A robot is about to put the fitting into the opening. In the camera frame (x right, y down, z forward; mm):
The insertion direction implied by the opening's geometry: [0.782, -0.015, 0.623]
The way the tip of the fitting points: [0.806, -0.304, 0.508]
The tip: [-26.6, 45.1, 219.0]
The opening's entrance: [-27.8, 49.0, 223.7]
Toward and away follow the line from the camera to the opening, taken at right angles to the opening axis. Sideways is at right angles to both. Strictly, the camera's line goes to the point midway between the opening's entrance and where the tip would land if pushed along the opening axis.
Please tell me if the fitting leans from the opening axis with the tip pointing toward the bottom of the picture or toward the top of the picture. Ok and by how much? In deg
Up, 15°
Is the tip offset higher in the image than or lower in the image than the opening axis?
Higher
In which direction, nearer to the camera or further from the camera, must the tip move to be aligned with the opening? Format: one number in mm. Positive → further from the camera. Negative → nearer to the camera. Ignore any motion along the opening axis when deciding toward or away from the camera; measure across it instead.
5.2
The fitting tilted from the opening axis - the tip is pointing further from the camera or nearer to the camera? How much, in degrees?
Nearer, 10°
